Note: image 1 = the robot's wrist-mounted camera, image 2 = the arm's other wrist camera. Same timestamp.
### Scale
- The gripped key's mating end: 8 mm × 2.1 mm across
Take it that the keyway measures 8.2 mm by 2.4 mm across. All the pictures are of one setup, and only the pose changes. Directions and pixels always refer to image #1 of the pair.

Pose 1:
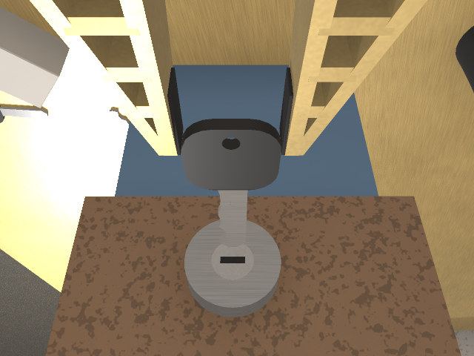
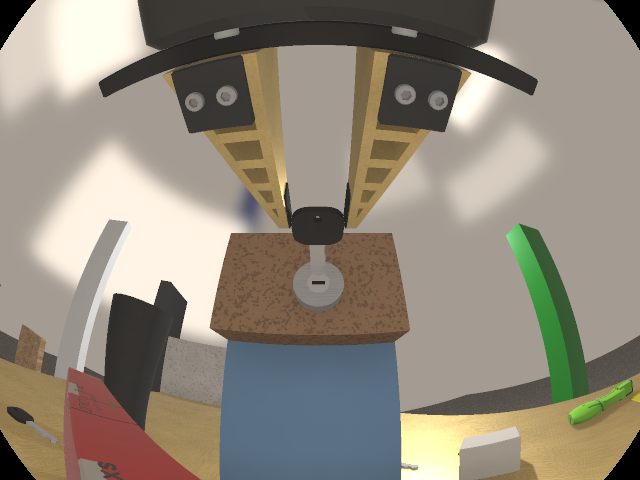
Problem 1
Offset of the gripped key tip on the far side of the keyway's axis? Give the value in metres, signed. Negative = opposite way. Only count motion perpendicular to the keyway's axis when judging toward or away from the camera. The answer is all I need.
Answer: 0.0000

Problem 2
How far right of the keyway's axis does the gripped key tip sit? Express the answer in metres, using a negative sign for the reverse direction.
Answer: 0.0000

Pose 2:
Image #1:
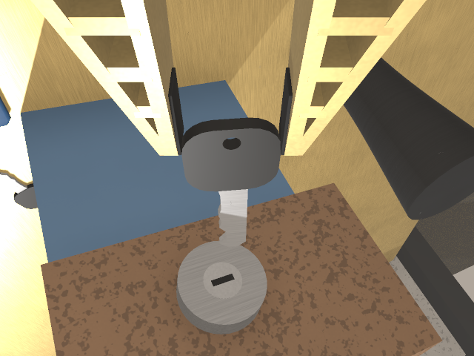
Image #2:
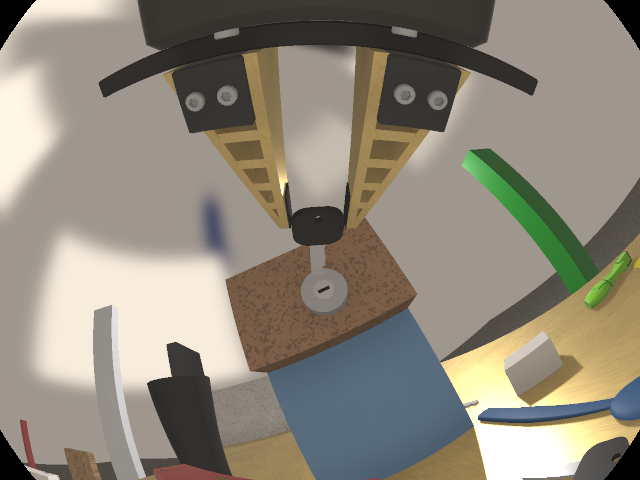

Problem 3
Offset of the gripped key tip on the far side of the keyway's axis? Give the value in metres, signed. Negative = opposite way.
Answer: 0.0000

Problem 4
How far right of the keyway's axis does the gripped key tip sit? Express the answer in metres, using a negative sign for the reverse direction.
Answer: 0.0000

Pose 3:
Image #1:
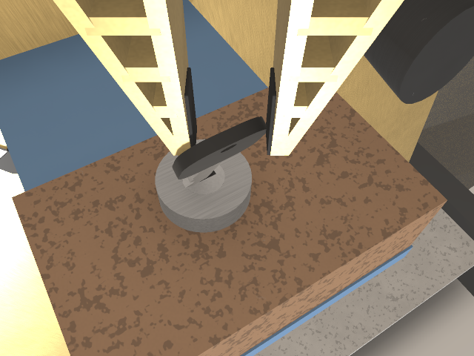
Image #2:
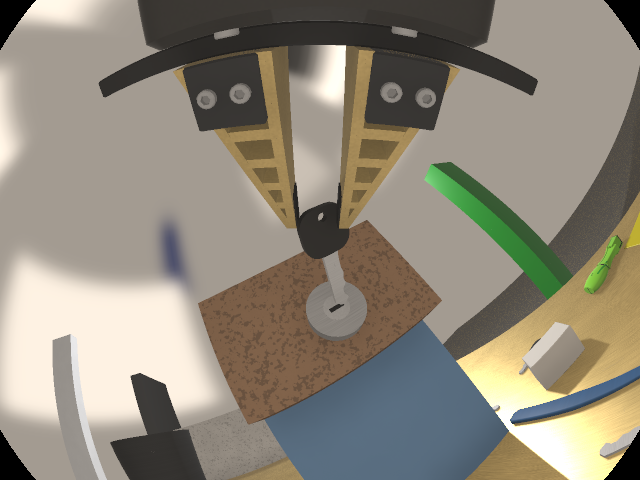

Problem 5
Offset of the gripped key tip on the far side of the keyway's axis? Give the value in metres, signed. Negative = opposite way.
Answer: -0.0019

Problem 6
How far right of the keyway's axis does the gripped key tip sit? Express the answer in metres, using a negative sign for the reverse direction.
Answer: -0.0035

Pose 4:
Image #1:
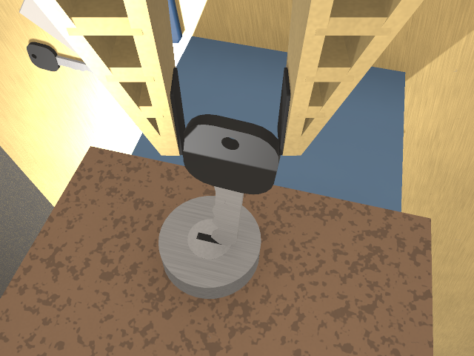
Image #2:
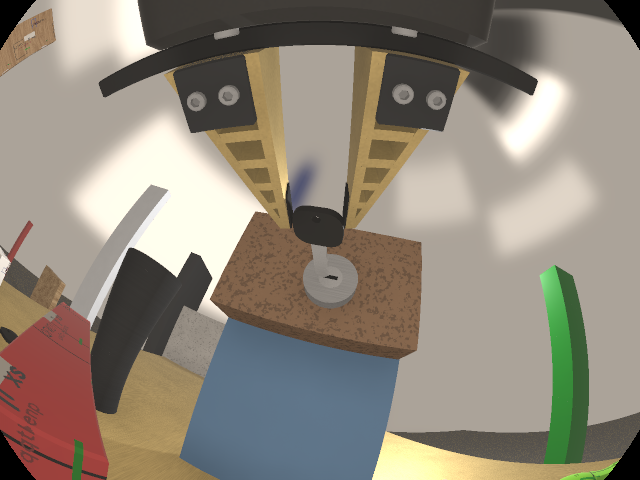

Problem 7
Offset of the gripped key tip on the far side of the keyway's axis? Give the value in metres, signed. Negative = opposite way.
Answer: -0.0015

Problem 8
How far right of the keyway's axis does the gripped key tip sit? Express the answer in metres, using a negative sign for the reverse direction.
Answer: 0.0043
